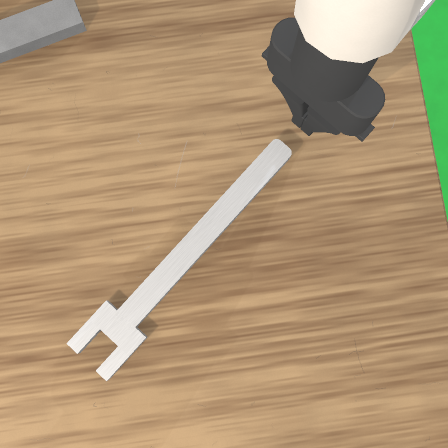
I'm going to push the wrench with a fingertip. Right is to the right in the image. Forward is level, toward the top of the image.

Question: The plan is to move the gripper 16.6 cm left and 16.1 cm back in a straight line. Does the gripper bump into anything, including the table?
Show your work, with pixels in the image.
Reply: Path of the gripper's tip: (302, 125) to (81, 335)
Height above the table: 0.6 cm to 0.6 cm
After 1.9 cm, a finger hits the wrench at (284, 144).
Answer: Yes
